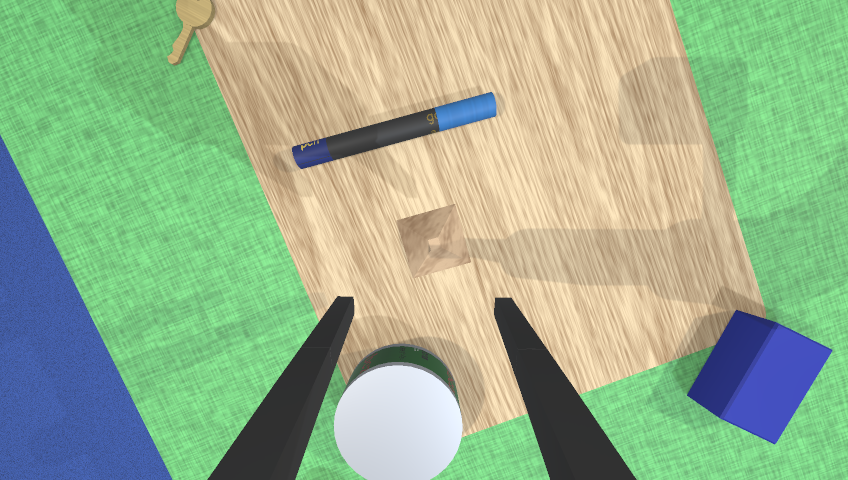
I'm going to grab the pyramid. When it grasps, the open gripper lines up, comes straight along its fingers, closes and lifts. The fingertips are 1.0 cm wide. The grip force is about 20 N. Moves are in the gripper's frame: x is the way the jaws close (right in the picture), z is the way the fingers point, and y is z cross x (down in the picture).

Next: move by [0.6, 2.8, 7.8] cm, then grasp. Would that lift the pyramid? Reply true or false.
false
